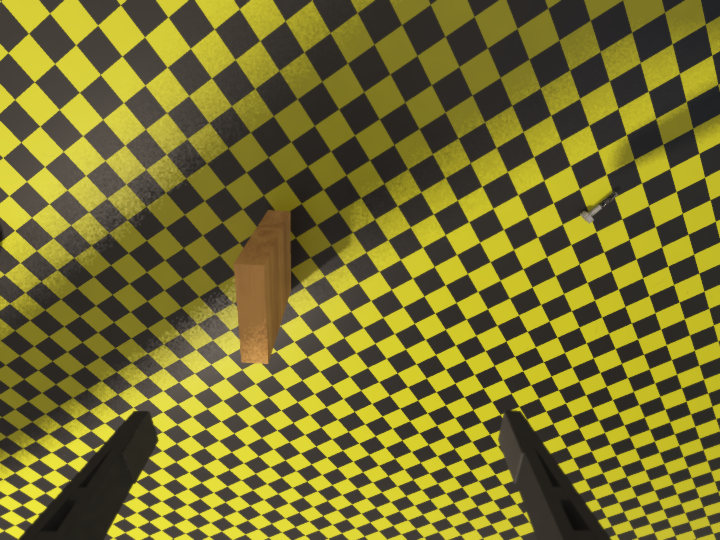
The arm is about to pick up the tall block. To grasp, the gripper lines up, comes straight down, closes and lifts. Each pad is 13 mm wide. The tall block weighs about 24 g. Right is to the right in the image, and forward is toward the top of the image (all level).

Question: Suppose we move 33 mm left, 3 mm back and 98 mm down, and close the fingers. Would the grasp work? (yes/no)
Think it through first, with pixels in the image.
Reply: Open fingertips: (176, 283) and (379, 283)
Their height above the table: 21 mm
Way in: clear.
The fingers overlap it by 46 mm from their tips.
Width at the pads: 11 mm
Once gripped, the pads press on it head-on.
Weight: about 24 g
Center of mass: (268, 279), 9 mm horizontally from the middle of where it's gripped
The pads can hold that.
Answer: yes
